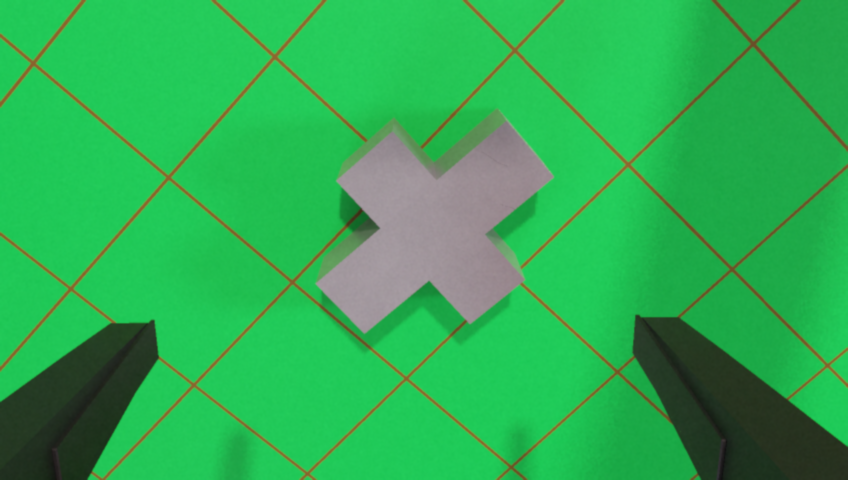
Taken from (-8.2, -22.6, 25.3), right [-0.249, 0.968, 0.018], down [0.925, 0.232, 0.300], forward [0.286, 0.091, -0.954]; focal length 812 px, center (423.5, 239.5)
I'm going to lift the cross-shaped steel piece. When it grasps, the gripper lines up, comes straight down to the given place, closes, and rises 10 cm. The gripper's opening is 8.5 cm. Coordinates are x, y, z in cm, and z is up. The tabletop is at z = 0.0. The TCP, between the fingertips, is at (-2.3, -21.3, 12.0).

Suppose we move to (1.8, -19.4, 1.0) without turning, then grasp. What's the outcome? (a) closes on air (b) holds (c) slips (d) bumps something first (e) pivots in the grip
c

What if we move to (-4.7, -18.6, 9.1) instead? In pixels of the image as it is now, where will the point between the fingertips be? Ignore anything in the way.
(553, 204)

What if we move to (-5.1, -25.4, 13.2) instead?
(177, 144)

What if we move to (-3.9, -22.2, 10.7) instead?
(372, 219)
